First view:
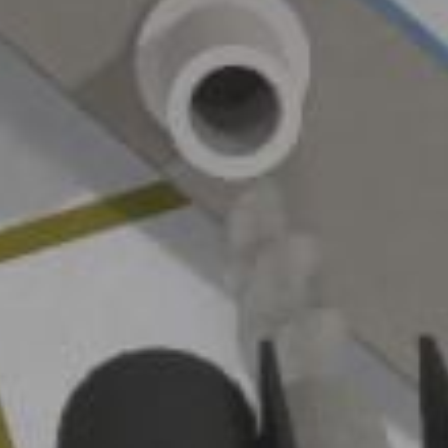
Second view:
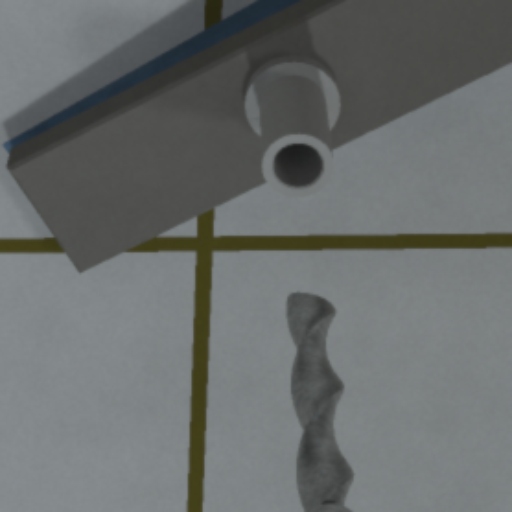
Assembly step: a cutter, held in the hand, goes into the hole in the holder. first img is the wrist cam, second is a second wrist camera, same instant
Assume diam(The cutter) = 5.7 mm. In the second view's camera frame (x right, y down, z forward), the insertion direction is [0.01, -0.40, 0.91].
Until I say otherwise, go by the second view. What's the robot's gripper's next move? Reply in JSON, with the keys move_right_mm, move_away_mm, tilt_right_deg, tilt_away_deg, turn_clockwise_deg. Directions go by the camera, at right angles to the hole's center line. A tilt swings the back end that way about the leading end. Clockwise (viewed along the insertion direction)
{"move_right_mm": -0.1, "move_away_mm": -0.1, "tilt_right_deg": 0, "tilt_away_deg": 0, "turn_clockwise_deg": 0}
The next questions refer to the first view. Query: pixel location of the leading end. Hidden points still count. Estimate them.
(264, 225)
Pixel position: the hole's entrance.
(234, 111)
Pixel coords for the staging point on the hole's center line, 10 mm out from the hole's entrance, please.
(242, 142)
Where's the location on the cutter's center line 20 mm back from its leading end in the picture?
(290, 322)
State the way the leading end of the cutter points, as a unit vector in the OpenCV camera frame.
[0.06, -0.07, 1.00]
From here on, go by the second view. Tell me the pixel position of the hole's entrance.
(297, 165)
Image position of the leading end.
(310, 303)
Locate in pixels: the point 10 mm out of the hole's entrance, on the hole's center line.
(301, 203)
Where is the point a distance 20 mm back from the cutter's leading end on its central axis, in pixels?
(319, 410)
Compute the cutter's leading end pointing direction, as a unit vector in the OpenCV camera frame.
[0.01, -0.41, 0.91]
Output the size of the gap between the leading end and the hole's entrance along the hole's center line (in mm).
33
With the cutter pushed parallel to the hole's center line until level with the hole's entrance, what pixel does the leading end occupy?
(298, 166)
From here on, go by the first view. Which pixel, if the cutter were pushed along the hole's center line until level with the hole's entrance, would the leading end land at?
(235, 109)
